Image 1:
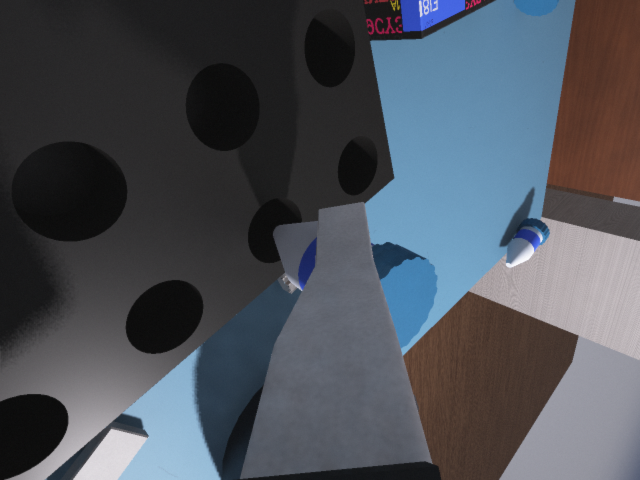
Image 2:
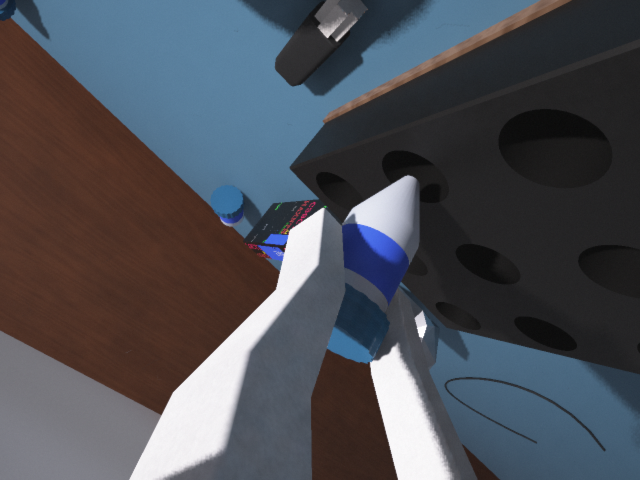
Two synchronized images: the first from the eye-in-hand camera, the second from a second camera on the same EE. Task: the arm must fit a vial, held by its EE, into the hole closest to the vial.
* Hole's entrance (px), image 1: (276, 231)
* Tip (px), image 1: (280, 232)
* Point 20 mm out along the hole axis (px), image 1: (313, 247)
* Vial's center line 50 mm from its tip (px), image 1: (376, 293)
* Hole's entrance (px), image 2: (414, 177)
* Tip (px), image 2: (411, 182)
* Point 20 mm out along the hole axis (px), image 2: (383, 222)
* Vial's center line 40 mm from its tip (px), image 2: (356, 278)
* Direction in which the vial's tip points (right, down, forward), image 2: [0.49, -0.76, 0.42]
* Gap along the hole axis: 2.0 mm
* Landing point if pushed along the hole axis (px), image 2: (413, 177)
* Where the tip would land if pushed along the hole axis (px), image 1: (276, 231)

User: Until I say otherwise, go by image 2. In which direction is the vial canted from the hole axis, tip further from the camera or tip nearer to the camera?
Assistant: Further

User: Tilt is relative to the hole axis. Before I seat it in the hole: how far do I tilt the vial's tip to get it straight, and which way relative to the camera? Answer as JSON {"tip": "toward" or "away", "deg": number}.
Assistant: {"tip": "toward", "deg": 5.5}
